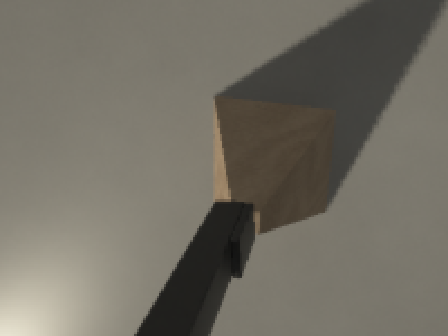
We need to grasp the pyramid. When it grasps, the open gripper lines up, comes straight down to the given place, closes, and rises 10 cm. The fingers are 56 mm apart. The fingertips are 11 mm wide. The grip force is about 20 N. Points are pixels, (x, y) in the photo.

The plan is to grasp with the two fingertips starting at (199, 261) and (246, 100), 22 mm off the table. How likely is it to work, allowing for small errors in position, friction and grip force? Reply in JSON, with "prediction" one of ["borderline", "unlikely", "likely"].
{"prediction": "borderline"}
